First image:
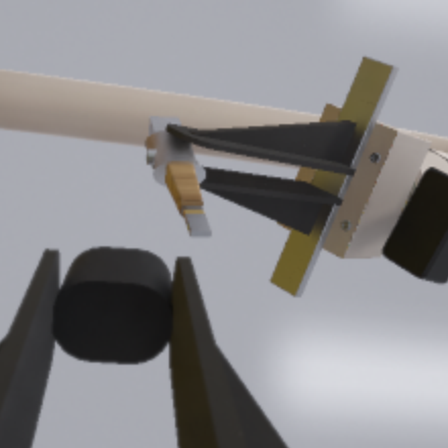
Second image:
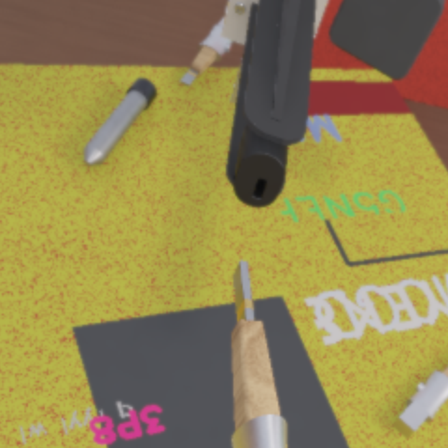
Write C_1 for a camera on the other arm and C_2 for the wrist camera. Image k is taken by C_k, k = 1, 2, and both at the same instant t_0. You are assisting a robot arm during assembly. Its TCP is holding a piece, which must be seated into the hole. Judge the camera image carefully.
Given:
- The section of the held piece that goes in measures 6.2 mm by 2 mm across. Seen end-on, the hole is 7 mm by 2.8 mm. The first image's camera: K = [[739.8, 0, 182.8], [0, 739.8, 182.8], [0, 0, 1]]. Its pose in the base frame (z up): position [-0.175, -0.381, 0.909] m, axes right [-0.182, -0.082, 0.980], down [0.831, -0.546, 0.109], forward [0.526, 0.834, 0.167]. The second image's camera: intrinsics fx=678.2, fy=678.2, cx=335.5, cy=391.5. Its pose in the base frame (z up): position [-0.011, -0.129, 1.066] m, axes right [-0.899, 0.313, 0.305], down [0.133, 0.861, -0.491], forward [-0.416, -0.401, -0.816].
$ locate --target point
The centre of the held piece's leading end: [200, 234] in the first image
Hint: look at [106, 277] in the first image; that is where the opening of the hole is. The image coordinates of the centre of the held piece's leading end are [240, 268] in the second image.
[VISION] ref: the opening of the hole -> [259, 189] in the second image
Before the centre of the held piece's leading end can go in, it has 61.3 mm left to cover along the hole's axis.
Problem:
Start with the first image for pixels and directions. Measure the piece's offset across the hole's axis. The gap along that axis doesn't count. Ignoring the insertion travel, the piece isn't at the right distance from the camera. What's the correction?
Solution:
Bring it closer to the camera.
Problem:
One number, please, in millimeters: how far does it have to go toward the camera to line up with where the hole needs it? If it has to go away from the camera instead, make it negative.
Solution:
+8.2 mm
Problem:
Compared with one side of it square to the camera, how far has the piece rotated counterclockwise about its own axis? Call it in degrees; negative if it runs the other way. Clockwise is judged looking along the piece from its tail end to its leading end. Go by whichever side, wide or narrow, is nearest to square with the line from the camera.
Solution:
22
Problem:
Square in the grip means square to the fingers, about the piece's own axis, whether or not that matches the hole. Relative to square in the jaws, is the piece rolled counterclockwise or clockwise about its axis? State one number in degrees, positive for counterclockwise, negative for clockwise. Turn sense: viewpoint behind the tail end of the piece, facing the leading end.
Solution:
-18
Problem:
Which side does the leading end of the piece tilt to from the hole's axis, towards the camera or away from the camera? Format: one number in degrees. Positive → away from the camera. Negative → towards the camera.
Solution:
13
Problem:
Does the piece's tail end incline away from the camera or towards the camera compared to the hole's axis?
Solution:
towards
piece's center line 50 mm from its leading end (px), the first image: [175, 163]
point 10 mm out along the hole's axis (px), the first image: [110, 261]
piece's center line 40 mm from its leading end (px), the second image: [258, 431]
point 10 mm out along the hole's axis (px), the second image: [257, 209]
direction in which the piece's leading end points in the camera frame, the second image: [-0.15, -0.89, 0.43]
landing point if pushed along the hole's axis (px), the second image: [257, 121]
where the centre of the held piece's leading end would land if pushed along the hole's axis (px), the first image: [216, 319]
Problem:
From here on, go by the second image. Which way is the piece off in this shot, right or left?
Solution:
It's off to the left.
